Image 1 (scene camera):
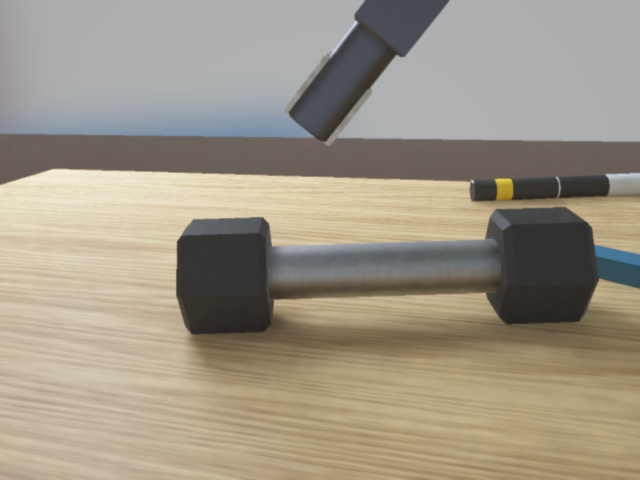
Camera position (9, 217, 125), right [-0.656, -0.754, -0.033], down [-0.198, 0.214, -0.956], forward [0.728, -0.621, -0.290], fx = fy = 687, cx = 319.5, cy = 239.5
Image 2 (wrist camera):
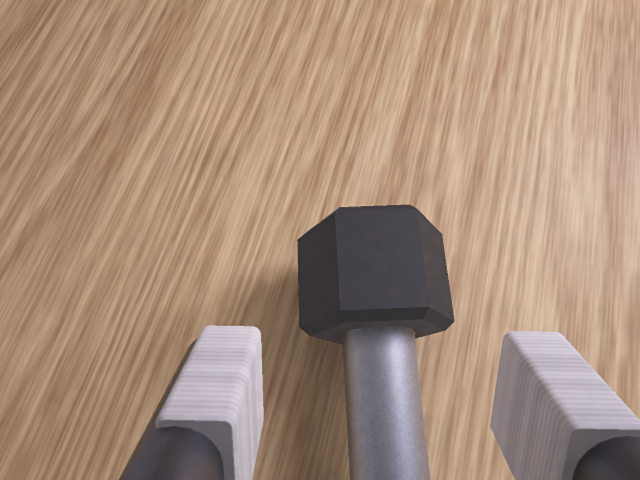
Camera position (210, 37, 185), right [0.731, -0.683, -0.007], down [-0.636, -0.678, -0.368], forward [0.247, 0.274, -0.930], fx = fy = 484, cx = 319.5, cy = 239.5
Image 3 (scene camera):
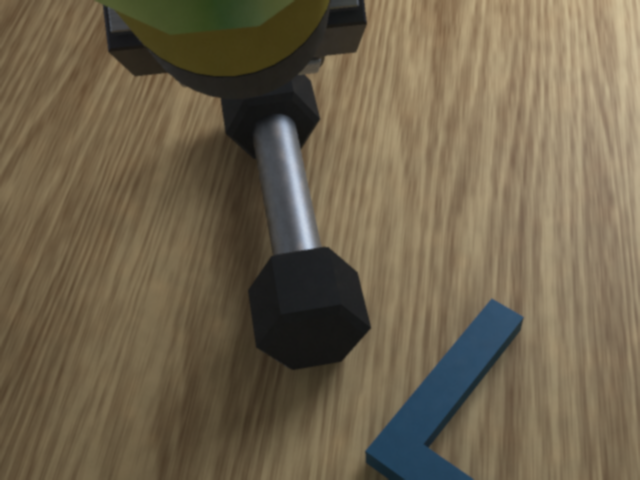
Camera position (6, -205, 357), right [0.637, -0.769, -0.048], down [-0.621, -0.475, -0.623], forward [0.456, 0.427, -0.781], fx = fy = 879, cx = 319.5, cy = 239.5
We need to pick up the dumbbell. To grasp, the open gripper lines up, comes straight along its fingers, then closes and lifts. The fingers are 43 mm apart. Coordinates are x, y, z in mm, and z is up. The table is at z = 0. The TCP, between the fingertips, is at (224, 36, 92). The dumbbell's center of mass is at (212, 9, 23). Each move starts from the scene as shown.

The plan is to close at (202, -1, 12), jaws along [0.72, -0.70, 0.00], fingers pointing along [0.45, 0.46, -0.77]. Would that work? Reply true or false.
true

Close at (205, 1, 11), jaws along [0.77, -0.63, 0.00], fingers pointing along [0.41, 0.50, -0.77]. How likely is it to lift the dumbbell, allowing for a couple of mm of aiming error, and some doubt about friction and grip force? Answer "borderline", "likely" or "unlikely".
likely

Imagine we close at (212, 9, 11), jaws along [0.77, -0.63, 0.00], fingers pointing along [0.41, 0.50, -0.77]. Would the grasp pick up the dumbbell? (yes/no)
yes

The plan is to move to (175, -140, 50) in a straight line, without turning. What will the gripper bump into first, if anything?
Nothing

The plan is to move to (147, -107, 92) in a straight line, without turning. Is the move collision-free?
Yes

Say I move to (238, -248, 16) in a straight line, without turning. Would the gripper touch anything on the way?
Yes.
